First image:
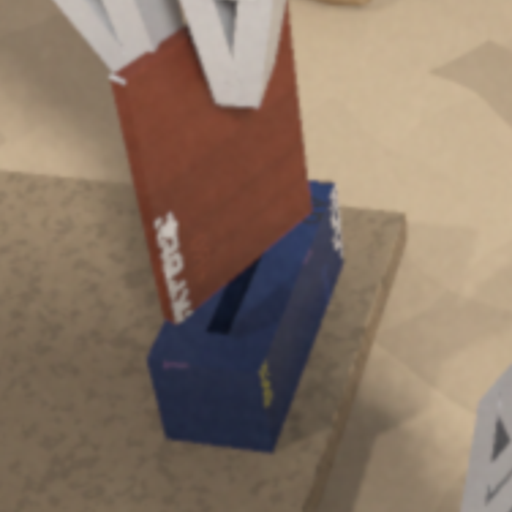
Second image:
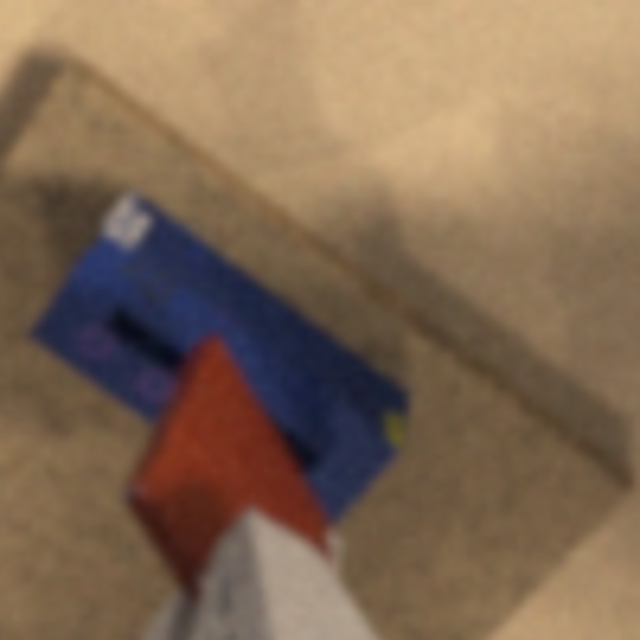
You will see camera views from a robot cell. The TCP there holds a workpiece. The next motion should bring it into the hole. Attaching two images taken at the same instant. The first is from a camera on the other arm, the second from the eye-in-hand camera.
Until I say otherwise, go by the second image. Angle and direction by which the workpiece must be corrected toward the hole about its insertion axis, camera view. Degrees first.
24° counterclockwise
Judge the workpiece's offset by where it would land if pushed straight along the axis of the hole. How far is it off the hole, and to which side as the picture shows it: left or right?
6.7 mm to the right
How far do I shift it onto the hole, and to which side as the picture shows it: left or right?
6.7 mm to the left
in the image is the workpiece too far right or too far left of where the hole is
too far right
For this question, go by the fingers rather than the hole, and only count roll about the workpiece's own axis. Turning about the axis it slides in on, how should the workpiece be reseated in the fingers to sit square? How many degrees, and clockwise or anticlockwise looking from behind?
24 degrees anticlockwise
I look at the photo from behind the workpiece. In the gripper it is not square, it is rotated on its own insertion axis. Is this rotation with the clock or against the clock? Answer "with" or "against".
with
